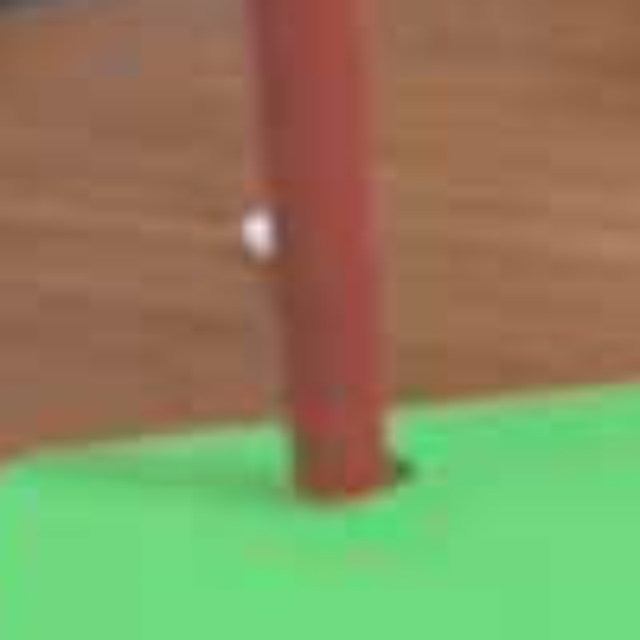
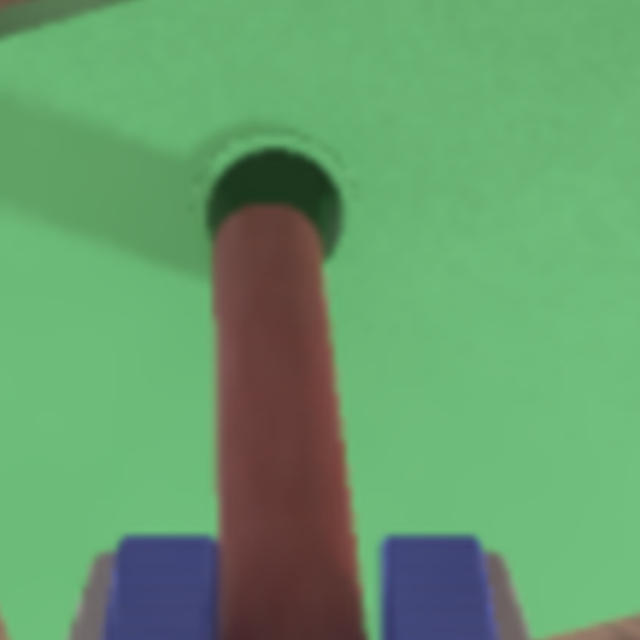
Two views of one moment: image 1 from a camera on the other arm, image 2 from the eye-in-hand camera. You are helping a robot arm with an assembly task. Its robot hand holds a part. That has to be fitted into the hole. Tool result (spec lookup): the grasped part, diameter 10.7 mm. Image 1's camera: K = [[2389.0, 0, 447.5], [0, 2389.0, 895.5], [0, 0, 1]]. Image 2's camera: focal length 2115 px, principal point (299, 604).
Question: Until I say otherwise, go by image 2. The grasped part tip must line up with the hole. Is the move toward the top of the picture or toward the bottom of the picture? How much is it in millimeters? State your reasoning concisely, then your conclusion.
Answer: Leading end at (266, 255), hole at (275, 216)
Gap along the axis ≈ 1.1 mm
Pushed straight in, it lands at (266, 253)
Its miss has a component of 36.2 px toward the bottom of the picture
Scale that way ≈ 10.14 px/mm
Offset = 36.2 / 10.14 = 3.6 mm
Answer: Up, 3.6 mm

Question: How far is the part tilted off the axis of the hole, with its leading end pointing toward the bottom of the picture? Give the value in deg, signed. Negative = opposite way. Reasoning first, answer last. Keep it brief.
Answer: Leading end at (266, 255)
50 mm back along its center line: (285, 521)
If it were straight, that would be at (257, 414)
The difference has a component of 111.0 px toward the bottom of the picture
At about 12.35 px/mm, that's 111.0 / 12.35 = 9.0 mm
Its rear end leans asin(9.0 / 50) = 10° that way, so its leading end points toward the top of the picture
Answer: -10

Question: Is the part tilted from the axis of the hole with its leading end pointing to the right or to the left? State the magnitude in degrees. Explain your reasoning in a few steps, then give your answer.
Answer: Leading end at (266, 255)
50 mm back along its center line: (285, 521)
If it were straight, that would be at (257, 414)
The difference has a component of 27.1 px to the right
At about 13.06 px/mm, that's 27.1 / 13.06 = 2.1 mm
Its rear end leans asin(2.1 / 50) = 2° that way, so its leading end points to the left
Answer: Left, 2°
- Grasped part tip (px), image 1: (340, 476)
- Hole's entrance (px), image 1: (353, 474)
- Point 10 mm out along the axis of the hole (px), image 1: (345, 384)
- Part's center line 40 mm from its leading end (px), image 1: (310, 109)
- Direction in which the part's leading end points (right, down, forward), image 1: [0.04, 0.76, 0.65]
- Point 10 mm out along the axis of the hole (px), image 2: (274, 240)
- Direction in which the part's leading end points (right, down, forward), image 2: [-0.04, -0.55, 0.83]
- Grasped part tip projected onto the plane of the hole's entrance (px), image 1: (341, 486)

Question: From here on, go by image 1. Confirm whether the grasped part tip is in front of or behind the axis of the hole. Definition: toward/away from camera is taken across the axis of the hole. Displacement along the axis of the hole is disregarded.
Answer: In front

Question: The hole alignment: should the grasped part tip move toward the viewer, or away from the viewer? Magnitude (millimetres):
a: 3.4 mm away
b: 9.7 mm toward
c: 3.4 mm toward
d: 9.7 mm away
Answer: a
